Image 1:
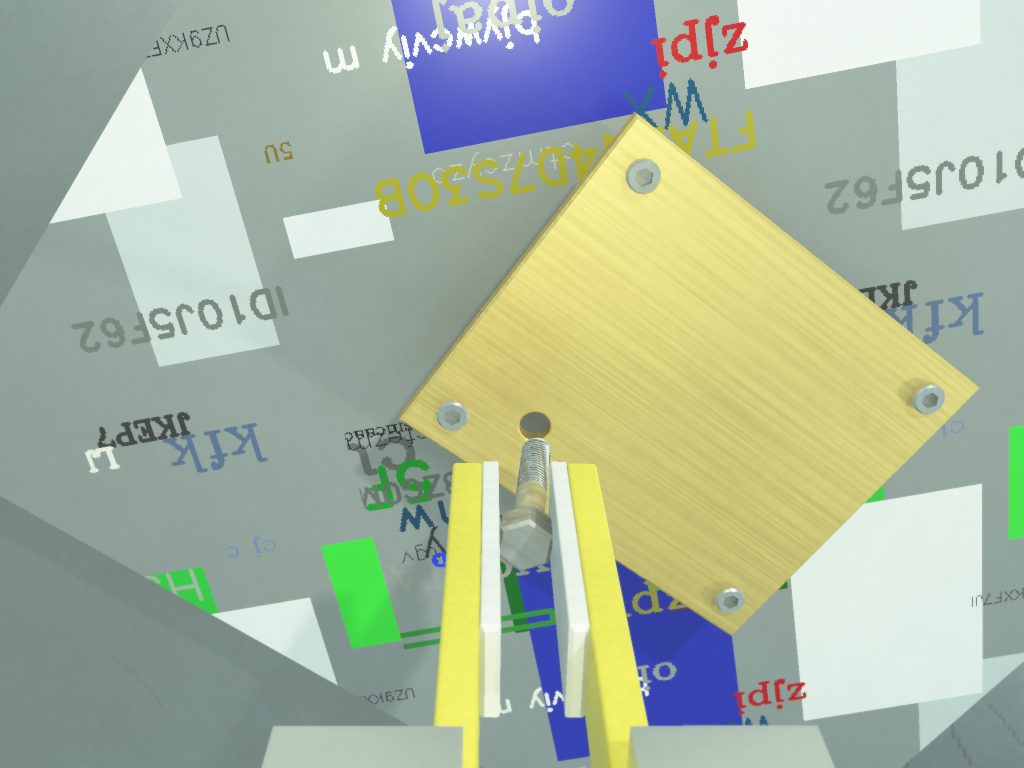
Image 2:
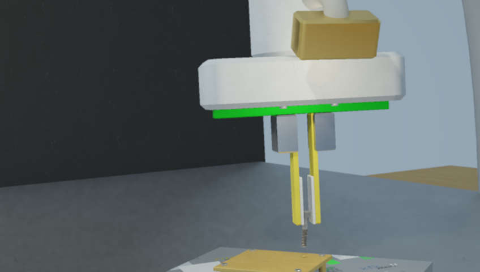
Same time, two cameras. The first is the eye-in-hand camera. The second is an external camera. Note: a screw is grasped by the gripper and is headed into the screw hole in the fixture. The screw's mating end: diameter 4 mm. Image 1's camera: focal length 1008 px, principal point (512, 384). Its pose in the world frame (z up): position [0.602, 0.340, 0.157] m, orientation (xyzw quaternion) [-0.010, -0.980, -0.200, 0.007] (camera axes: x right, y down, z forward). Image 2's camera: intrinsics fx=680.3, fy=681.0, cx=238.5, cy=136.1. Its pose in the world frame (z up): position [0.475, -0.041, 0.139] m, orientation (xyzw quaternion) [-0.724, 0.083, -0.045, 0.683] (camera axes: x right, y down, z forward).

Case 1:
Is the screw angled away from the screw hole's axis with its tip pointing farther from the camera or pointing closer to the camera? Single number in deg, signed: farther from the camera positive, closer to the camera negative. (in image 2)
-2
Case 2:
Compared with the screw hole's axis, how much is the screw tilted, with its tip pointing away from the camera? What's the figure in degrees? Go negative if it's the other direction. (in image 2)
-2
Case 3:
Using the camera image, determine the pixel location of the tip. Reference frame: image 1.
(536, 449)
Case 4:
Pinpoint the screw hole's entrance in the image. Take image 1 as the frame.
(535, 427)
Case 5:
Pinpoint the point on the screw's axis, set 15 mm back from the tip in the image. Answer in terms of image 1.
(529, 506)
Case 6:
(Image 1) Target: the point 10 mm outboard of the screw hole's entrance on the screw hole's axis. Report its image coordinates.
(537, 459)
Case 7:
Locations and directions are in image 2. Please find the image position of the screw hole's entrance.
(304, 256)
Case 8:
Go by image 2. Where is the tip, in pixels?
(304, 246)
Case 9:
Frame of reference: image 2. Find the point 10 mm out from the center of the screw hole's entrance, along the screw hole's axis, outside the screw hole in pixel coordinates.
(303, 242)
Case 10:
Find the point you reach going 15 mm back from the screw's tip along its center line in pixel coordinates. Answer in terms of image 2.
(305, 224)
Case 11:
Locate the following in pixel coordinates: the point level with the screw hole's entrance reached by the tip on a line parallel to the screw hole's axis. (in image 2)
(304, 256)
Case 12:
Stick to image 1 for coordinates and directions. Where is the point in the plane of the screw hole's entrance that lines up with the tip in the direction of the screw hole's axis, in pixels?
(534, 427)
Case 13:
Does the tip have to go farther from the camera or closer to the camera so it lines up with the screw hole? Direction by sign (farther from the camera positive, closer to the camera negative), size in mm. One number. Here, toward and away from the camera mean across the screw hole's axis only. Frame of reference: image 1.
0.0
